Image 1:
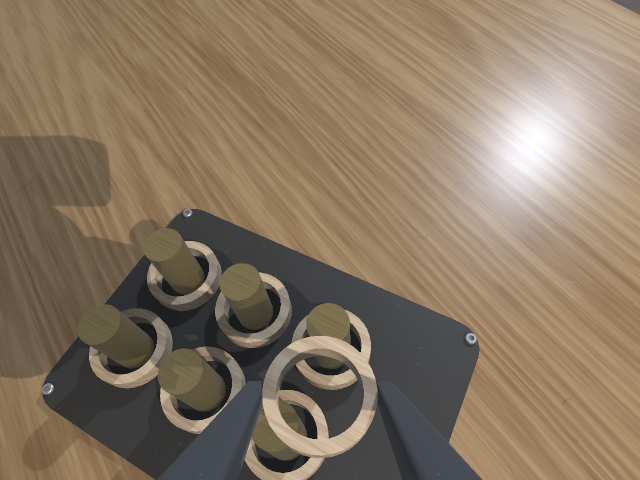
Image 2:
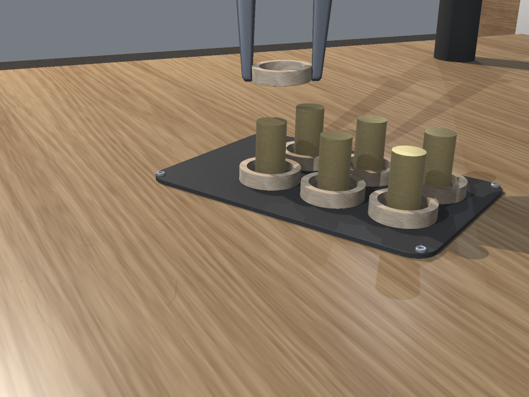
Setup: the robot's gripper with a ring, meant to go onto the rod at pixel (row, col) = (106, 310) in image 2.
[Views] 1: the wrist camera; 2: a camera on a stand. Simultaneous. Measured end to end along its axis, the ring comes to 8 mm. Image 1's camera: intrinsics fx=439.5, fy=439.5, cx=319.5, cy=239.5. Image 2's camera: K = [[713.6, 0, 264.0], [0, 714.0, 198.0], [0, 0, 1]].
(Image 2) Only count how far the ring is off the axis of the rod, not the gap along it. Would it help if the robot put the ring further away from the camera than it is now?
Yes
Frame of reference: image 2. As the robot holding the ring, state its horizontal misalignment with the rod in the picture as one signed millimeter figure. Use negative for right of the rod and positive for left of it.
+17.0 mm
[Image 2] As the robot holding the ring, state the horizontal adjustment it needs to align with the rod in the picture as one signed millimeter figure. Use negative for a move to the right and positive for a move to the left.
-17.0 mm
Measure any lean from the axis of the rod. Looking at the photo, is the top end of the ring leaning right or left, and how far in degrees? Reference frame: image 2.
Left, 3°
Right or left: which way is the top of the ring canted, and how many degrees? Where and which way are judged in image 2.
Left, 3 degrees
